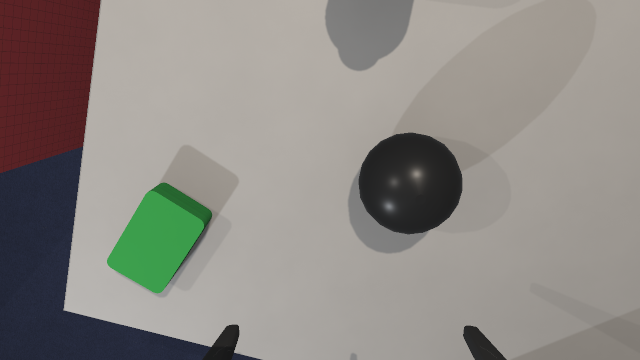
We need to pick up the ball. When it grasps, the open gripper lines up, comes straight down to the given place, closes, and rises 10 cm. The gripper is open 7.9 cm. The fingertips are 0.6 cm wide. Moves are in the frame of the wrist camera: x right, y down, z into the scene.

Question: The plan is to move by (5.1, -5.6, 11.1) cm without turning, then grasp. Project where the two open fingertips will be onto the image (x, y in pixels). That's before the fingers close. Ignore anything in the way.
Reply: (354, 175) and (479, 175)

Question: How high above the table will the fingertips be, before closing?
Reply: 6.7 cm

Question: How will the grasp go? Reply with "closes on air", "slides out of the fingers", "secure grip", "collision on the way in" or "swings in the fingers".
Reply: slides out of the fingers
